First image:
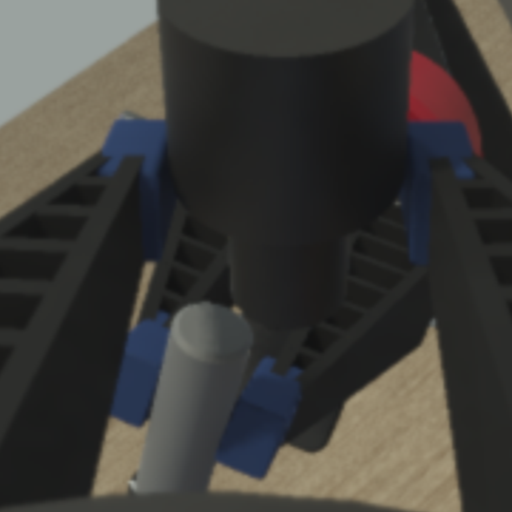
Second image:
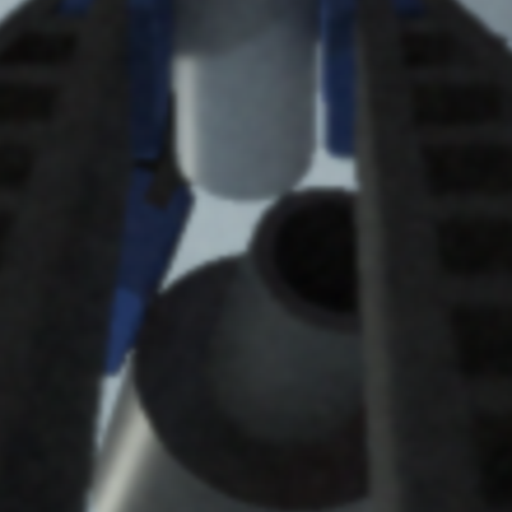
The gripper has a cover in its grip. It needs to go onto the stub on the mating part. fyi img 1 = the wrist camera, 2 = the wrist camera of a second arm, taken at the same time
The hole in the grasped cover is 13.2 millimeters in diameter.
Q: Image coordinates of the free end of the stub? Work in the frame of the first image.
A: (213, 328)
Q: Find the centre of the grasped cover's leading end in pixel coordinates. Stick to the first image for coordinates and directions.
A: (289, 289)
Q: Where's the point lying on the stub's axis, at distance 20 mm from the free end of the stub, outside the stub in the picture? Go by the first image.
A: (238, 236)
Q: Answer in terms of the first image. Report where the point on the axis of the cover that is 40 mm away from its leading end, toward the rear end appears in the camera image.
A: (286, 71)
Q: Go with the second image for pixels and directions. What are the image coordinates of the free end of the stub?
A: (246, 157)
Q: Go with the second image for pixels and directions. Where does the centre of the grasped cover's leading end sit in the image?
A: (339, 256)
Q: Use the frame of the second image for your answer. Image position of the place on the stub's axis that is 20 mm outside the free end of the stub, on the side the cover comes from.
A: (246, 286)
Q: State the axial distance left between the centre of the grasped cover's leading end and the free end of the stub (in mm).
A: 10.8 mm
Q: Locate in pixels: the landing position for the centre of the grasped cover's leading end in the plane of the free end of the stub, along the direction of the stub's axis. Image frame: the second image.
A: (342, 184)
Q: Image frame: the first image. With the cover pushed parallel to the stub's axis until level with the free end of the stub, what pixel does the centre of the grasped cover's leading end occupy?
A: (274, 336)
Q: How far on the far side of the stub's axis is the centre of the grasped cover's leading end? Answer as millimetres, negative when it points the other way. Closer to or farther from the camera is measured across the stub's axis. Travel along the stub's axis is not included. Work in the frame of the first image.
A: 2.0
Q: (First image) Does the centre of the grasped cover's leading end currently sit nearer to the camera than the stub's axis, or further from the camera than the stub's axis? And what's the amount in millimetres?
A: Further, 2.0 mm
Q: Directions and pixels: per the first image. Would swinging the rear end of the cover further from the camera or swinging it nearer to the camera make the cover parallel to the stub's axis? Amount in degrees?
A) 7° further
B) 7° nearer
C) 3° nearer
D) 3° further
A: D
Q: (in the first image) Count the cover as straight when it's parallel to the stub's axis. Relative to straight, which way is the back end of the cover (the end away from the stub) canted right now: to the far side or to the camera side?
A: Camera side
